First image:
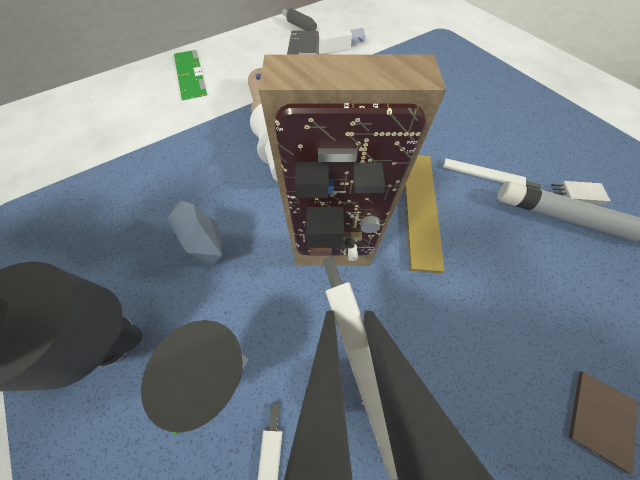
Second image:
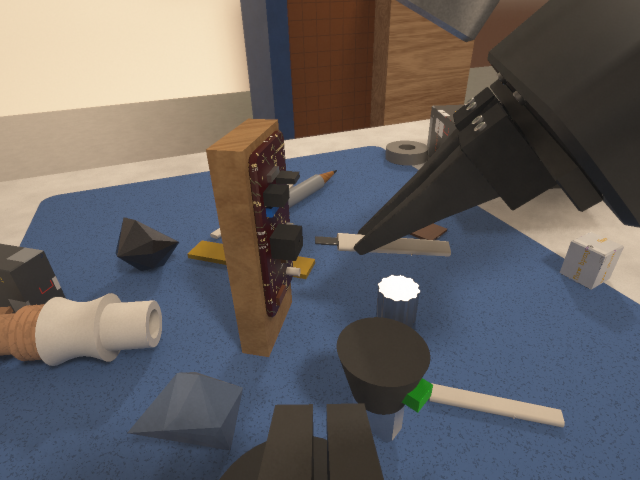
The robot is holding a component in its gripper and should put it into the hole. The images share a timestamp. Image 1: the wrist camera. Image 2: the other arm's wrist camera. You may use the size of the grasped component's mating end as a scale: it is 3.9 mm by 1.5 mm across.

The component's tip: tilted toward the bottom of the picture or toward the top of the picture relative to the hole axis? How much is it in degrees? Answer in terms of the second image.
1.9° down
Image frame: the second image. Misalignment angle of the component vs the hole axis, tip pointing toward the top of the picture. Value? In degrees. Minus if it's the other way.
-1.9
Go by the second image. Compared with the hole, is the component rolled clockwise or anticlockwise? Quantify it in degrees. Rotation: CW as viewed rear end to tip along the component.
Hard to tell from this view: probably between 13.0° anticlockwise and 42.0° anticlockwise. I'd look again from closer, or from another side.
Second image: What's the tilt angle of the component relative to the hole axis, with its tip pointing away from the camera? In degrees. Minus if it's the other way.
-20.6
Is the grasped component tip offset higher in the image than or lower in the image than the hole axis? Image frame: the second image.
higher
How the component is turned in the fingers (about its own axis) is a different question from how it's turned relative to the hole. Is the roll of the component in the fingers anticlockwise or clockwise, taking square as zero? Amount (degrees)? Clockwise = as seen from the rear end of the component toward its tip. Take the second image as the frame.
Can't tell exactly from this view: somewhere between 12.0° anticlockwise and 40.0° anticlockwise. A closer look or another angle would help.
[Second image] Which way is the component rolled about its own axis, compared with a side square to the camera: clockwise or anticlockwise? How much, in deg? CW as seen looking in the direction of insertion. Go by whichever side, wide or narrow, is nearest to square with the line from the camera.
Hard to tell from this view: somewhere between 65.0° clockwise and 9.0° clockwise. A closer look or another angle would help.
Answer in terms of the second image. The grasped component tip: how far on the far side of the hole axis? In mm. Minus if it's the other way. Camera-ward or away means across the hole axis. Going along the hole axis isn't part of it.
0
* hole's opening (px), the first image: (325, 241)
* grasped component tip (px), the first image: (327, 258)
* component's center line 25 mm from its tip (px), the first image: (351, 329)
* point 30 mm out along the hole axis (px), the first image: (325, 324)
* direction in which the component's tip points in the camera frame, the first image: [-0.31, -0.90, 0.29]
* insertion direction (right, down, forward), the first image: [0.00, -0.89, 0.46]
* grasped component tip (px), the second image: (315, 240)
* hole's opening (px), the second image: (299, 243)
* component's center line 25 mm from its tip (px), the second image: (367, 243)
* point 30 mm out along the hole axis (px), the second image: (363, 249)
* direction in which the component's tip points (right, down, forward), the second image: [-0.98, -0.06, -0.16]
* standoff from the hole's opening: 8 mm
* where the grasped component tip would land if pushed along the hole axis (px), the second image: (299, 238)
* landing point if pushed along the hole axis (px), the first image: (327, 238)
